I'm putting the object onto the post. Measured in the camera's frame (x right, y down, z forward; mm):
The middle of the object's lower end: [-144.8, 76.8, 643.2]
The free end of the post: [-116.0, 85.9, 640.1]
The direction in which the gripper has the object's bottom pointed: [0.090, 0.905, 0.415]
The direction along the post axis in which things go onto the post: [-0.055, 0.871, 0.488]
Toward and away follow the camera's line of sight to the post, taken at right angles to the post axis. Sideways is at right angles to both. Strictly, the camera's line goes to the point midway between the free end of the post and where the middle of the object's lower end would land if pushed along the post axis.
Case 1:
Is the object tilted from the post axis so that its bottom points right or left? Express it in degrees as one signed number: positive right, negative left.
7.1
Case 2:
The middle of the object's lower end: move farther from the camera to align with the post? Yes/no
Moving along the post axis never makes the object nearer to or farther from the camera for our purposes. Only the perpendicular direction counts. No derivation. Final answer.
No
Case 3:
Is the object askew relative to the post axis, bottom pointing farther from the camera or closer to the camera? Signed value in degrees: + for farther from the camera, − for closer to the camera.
-6.2
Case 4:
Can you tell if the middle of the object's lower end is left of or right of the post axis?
Left
